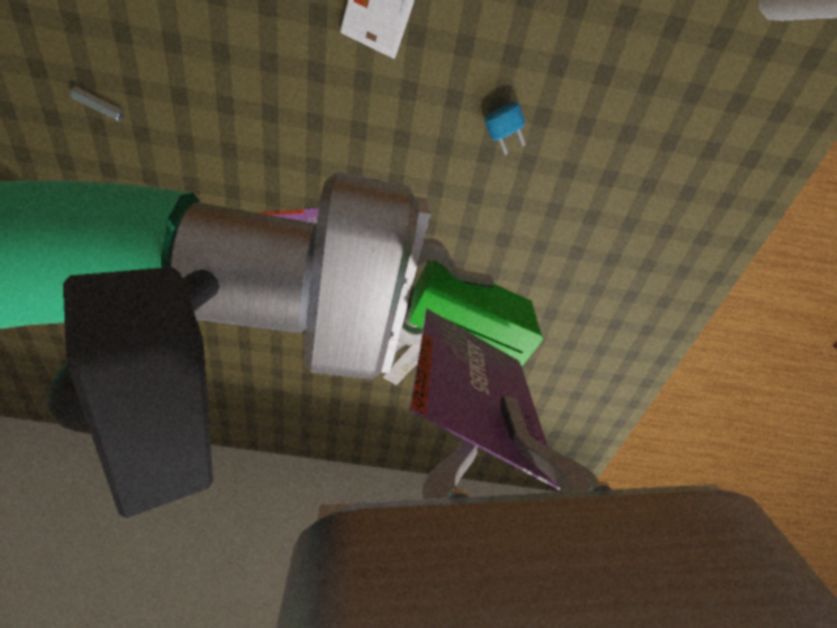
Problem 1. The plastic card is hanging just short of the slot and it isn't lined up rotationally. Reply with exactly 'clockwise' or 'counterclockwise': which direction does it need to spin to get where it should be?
counterclockwise

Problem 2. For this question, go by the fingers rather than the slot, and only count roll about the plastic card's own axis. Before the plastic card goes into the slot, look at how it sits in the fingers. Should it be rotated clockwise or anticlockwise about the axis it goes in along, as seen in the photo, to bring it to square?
It should be rotated anticlockwise.

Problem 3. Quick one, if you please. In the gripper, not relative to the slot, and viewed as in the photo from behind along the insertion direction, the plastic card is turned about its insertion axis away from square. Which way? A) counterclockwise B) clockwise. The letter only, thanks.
B

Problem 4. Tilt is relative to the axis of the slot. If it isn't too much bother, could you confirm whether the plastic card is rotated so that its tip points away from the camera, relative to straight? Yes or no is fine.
Yes

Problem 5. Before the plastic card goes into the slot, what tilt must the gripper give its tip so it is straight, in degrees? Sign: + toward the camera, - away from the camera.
+12°

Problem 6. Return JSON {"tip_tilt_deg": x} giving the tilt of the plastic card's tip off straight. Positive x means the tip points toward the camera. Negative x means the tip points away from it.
{"tip_tilt_deg": -12}

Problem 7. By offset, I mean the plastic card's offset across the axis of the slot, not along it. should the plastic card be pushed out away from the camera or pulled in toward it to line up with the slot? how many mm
pushed out away from the camera, 6.0 mm

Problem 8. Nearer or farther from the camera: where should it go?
farther

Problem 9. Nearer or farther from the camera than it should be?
nearer

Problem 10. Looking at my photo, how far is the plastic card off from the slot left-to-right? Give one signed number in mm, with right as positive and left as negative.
-1.9 mm

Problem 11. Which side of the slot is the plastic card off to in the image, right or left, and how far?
Left, 1.9 mm

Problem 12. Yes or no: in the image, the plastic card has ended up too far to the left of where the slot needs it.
Yes
